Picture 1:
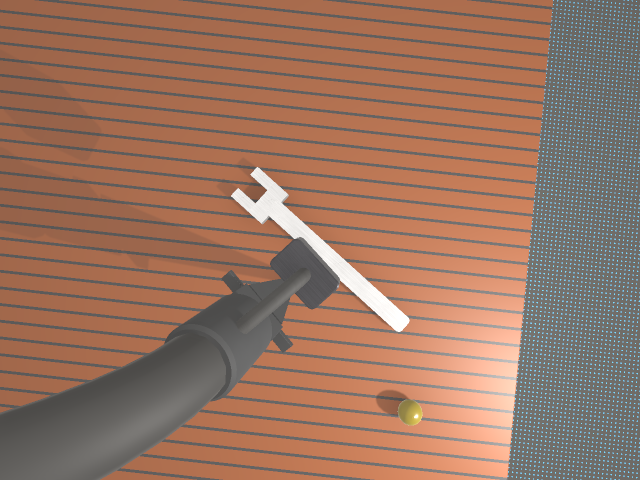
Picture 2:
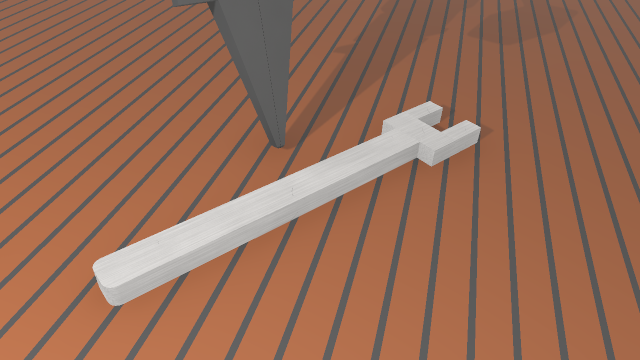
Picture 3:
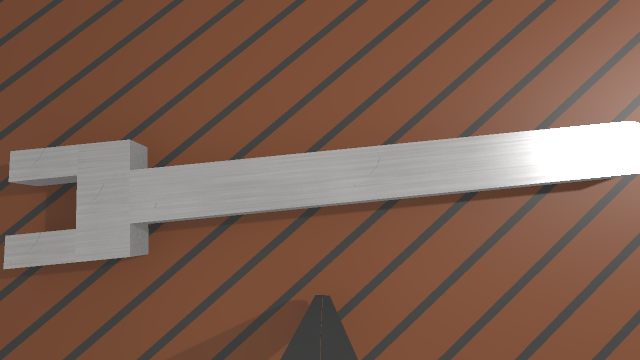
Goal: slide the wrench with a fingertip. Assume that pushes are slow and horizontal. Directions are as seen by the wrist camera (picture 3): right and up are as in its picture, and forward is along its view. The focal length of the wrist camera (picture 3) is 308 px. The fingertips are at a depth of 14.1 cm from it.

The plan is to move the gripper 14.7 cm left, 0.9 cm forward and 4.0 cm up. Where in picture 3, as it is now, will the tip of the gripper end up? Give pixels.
[18, 216]

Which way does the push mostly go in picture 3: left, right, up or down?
left

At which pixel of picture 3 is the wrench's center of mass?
[299, 182]

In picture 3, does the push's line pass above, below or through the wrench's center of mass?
Below it

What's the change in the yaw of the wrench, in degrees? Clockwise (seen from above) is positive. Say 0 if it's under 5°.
13

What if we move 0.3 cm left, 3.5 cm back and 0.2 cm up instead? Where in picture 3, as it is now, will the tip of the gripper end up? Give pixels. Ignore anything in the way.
[315, 340]

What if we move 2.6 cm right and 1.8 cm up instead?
[378, 265]

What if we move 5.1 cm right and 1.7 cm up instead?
[432, 266]
